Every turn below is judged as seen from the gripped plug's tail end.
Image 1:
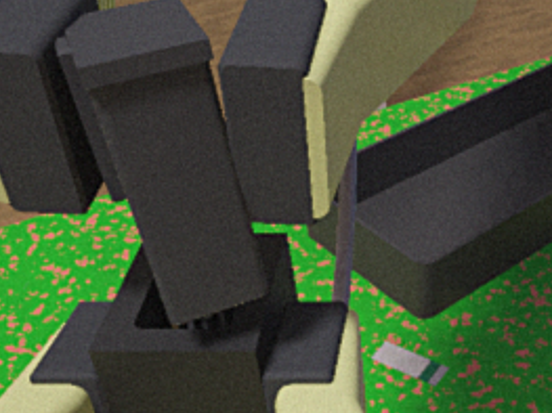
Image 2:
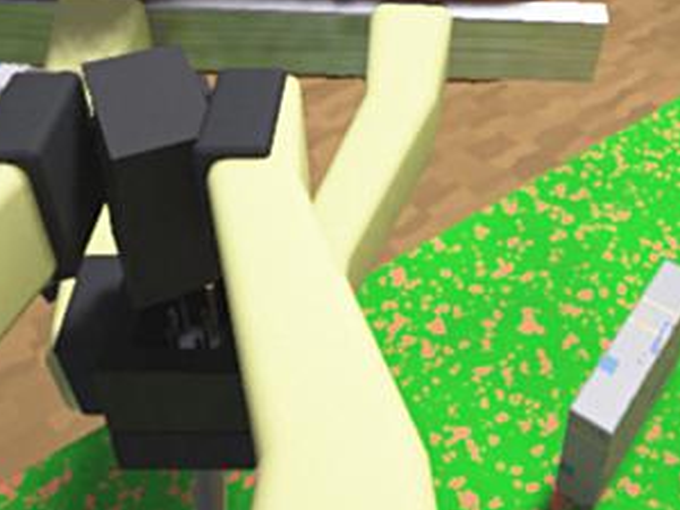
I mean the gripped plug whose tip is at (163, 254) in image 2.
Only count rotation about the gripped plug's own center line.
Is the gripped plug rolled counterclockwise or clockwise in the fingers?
counterclockwise

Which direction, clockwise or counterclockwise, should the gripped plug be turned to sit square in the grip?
clockwise
